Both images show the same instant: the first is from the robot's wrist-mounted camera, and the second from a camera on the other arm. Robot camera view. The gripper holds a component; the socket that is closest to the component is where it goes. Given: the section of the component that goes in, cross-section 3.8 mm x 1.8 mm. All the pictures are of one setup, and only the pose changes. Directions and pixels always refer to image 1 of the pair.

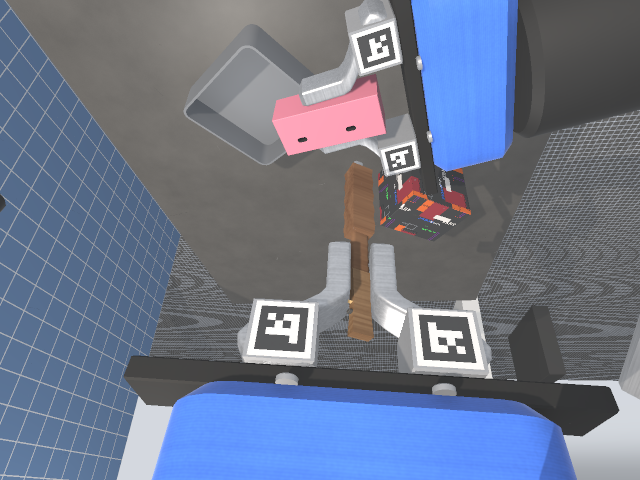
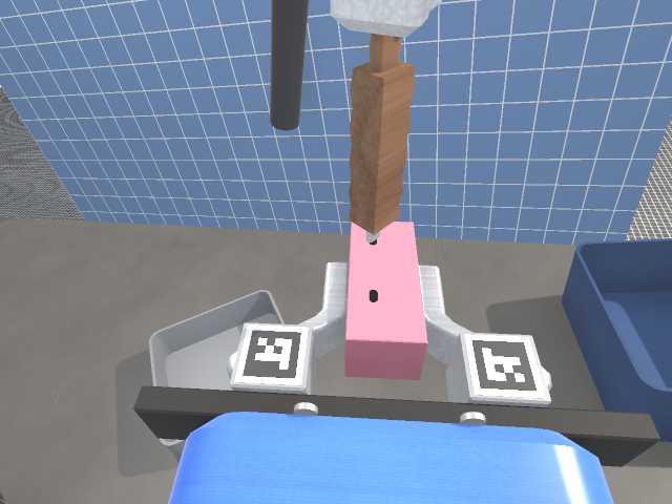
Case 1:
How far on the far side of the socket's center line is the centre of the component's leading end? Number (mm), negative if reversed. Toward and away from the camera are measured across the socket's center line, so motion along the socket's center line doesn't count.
0.5
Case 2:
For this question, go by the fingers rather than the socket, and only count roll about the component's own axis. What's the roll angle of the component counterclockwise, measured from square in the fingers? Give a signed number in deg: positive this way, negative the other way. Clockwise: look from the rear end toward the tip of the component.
-24
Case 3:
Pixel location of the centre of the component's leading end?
(358, 163)
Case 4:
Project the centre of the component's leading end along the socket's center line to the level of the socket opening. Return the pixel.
(357, 129)

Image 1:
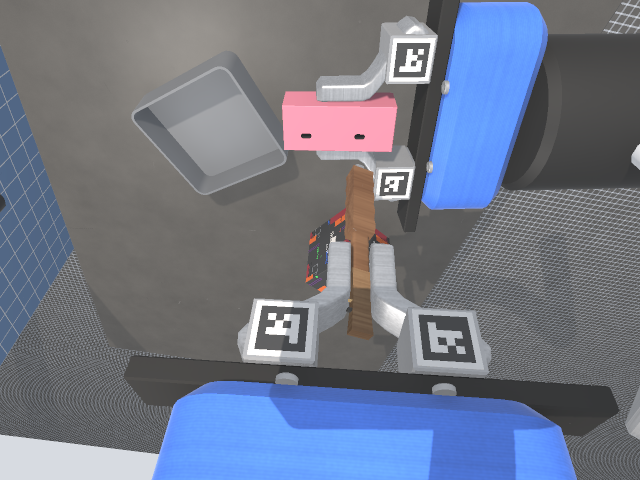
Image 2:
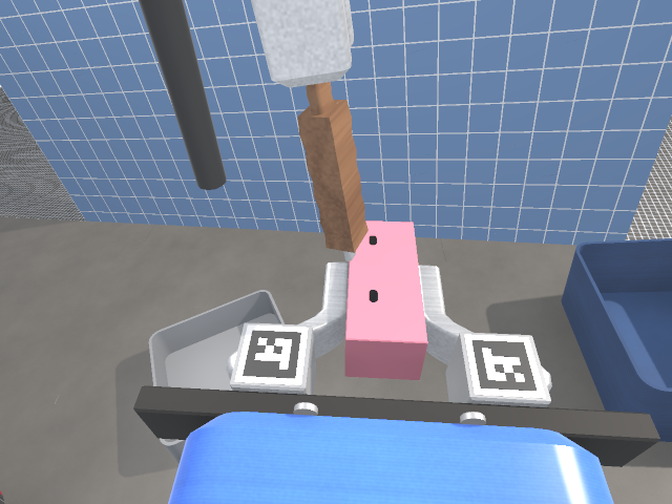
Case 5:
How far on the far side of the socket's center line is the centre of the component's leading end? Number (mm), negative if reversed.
5.9
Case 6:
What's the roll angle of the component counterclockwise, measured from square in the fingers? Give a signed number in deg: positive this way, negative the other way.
-22
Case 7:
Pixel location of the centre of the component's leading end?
(359, 166)
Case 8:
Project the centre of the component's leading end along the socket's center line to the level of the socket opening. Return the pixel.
(358, 150)
